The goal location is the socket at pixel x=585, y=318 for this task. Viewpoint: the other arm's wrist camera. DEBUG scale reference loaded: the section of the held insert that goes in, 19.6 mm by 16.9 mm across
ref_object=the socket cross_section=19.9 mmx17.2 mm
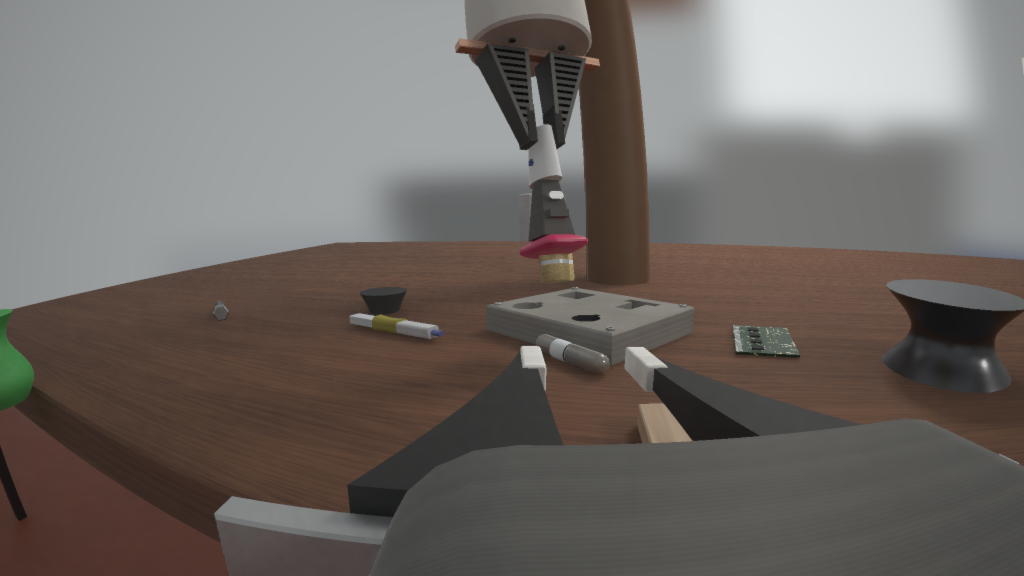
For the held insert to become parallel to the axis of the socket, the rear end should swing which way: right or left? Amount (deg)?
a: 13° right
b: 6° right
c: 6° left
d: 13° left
b
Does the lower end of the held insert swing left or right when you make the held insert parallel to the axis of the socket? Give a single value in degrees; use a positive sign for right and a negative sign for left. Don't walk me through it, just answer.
-6
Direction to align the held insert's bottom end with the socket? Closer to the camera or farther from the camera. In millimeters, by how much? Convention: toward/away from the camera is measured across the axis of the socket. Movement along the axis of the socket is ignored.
Unclear from this view: probably between 1.0 mm farther and 12.0 mm farther. I'd look again from closer, or from another side.
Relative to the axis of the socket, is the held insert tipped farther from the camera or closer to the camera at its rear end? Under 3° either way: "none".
Farther
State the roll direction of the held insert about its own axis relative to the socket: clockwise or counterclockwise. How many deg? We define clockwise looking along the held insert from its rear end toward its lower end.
17° clockwise
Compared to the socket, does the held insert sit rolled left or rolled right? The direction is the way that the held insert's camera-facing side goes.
Left
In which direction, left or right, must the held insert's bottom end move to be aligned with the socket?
Right
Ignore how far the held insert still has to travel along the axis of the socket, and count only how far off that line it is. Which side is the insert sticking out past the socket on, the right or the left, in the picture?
left
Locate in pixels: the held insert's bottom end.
(556, 281)
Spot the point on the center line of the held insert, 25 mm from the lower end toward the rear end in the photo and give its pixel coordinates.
(551, 238)
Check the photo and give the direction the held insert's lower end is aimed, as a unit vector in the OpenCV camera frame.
[0.09, 0.99, -0.07]
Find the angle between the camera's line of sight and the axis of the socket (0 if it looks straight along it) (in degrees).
76
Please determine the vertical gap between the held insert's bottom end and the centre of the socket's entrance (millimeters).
22.5
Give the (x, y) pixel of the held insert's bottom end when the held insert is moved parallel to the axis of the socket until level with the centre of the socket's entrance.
(556, 320)
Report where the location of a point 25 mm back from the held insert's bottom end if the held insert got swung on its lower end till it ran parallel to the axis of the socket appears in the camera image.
(555, 237)
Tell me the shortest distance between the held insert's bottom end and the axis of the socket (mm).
17.8
